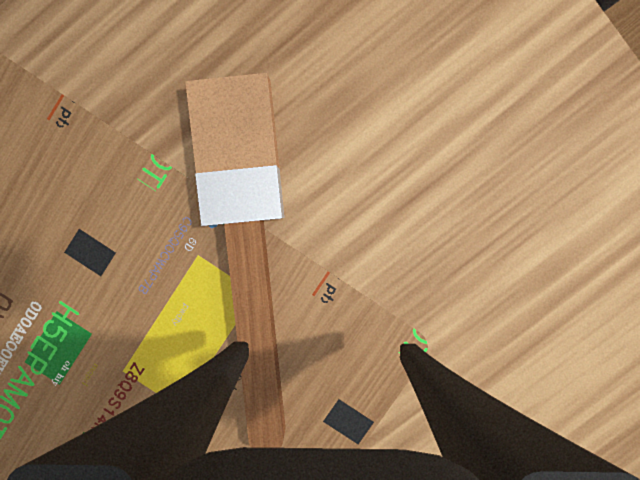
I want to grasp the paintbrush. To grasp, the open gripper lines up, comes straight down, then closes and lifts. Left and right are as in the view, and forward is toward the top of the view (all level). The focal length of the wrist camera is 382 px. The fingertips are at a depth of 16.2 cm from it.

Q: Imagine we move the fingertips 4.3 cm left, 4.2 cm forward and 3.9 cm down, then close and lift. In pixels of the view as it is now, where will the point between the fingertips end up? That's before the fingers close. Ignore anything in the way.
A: (240, 244)

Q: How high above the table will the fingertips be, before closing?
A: 0.6 cm

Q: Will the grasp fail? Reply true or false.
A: false
